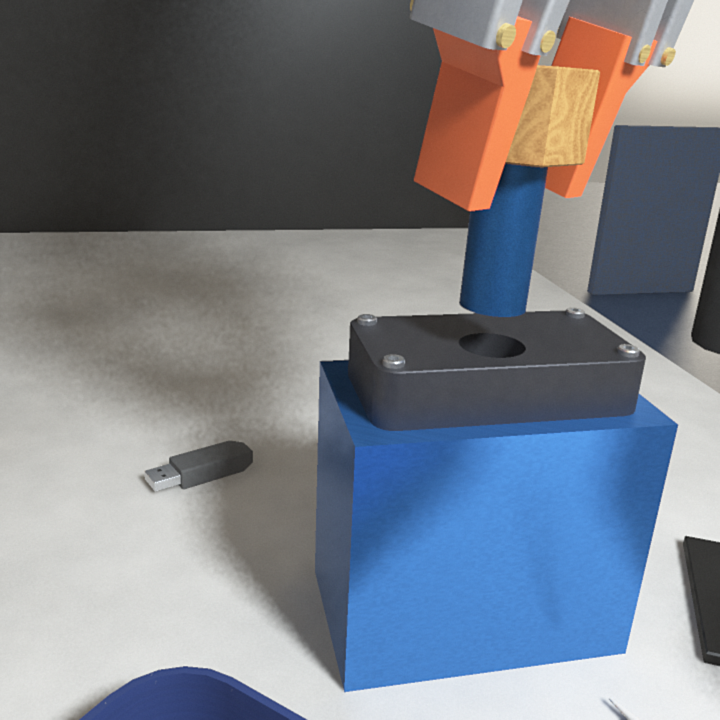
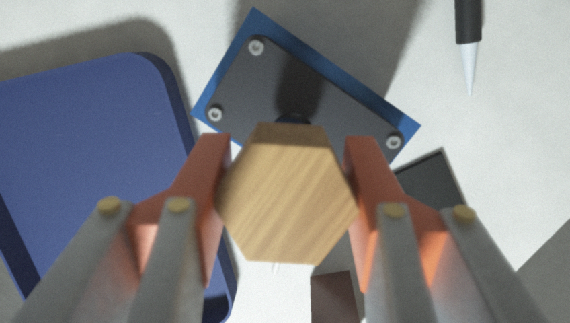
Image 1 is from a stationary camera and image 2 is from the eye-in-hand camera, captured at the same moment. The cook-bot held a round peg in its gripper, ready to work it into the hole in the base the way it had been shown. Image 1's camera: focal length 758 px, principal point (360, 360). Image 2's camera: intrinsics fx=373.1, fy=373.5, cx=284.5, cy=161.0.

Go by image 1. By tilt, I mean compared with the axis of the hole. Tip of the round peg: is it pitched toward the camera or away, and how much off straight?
Toward, 2°
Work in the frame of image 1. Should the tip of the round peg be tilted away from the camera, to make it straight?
Yes
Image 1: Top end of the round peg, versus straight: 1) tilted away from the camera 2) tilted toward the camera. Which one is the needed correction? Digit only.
2
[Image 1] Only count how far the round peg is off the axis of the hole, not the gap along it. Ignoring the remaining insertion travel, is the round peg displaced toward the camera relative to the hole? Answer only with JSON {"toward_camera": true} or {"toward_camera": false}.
{"toward_camera": true}
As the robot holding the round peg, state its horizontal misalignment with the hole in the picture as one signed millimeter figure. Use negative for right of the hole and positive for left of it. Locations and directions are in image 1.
+1.2 mm
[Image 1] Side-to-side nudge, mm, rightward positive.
1.2 mm
